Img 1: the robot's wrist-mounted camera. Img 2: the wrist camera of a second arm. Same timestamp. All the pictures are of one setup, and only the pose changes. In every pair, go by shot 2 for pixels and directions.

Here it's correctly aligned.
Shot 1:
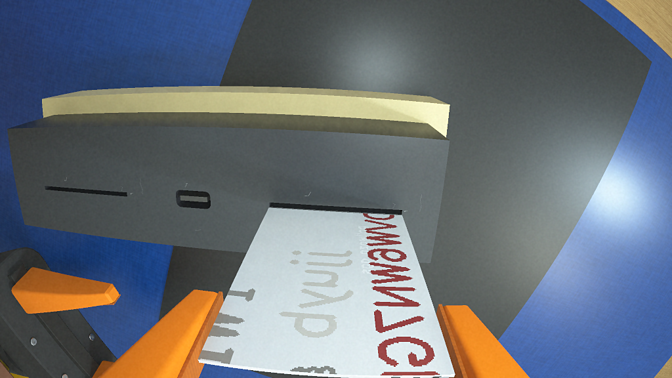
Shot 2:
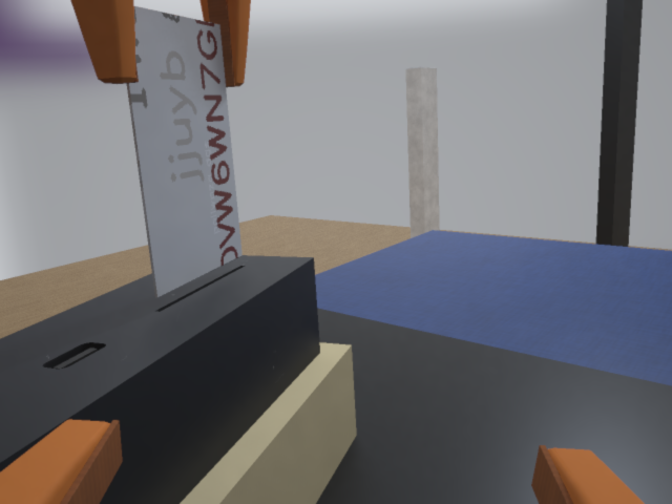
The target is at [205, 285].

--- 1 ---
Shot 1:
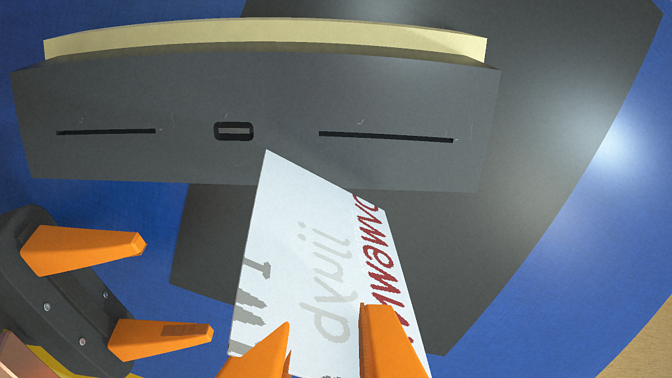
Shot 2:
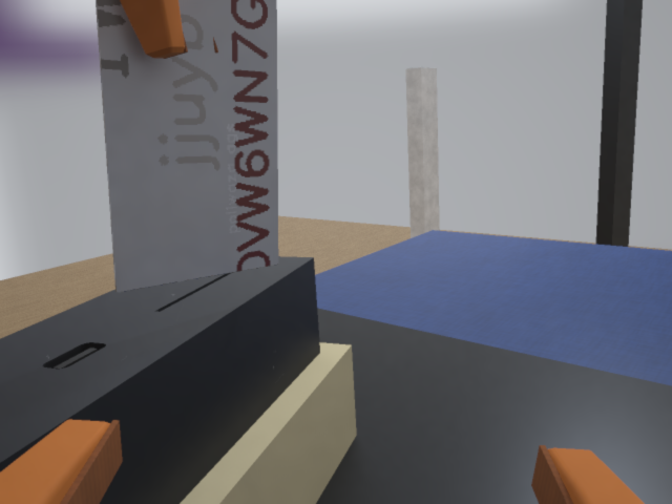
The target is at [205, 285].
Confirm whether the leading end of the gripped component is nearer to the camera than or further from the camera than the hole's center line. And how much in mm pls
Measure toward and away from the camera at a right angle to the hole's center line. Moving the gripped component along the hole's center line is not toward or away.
Nearer, 28.3 mm

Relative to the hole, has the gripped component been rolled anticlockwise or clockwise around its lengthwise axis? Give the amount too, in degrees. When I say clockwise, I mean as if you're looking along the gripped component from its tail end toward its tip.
Clockwise, 30°
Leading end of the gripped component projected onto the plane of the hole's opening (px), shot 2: [208, 310]

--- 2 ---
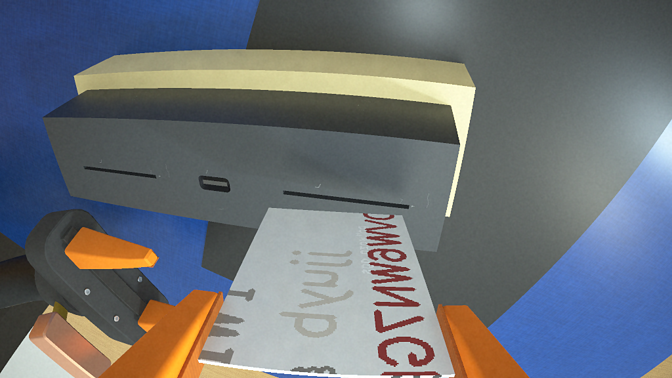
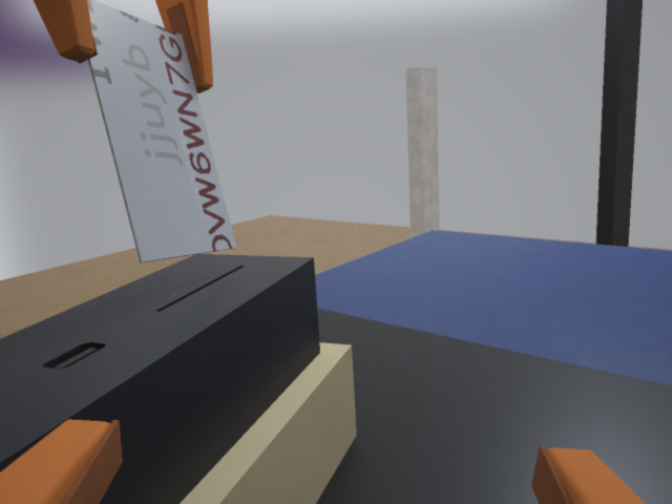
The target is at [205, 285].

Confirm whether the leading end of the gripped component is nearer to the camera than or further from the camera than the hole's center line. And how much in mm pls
Nearer, 0.6 mm

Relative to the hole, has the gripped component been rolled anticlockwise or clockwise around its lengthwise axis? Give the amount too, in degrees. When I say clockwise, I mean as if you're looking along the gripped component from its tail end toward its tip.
Clockwise, 1°
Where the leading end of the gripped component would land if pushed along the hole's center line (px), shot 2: [198, 287]

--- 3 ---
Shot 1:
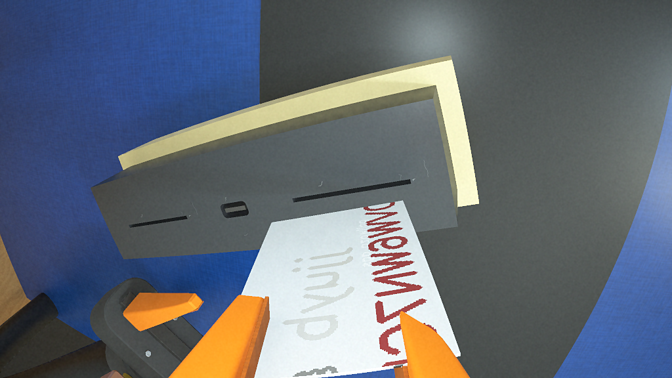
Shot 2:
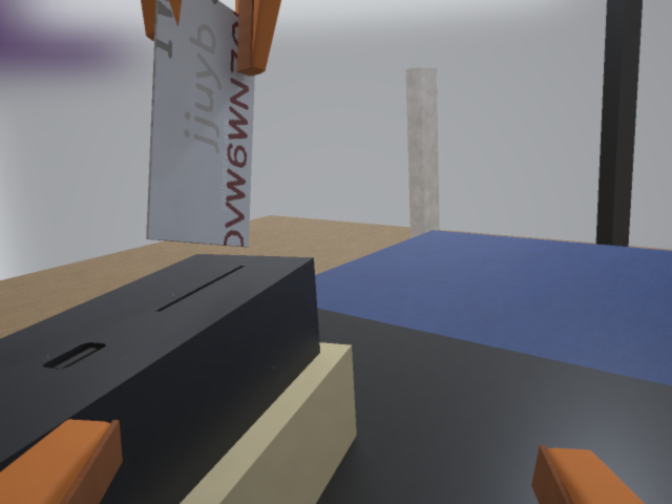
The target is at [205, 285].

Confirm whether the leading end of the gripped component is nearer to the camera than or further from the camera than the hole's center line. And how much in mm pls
Nearer, 2.6 mm

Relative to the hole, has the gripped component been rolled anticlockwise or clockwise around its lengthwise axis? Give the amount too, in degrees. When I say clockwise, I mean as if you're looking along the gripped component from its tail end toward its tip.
Clockwise, 5°
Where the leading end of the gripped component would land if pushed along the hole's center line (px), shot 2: [208, 287]

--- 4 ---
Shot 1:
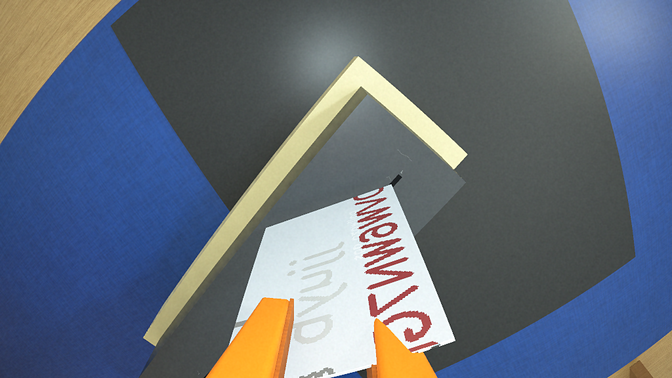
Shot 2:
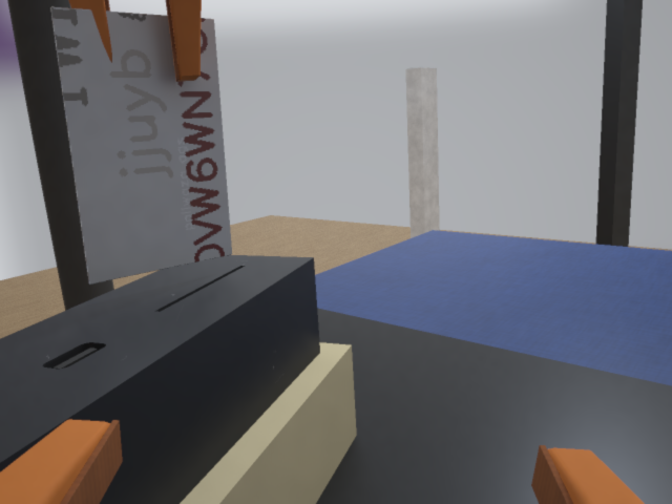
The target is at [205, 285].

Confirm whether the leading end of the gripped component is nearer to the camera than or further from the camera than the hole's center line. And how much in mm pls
Further, 8.9 mm

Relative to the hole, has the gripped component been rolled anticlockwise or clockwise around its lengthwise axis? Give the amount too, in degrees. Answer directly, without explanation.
Clockwise, 30°
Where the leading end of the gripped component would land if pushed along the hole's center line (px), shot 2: [168, 284]
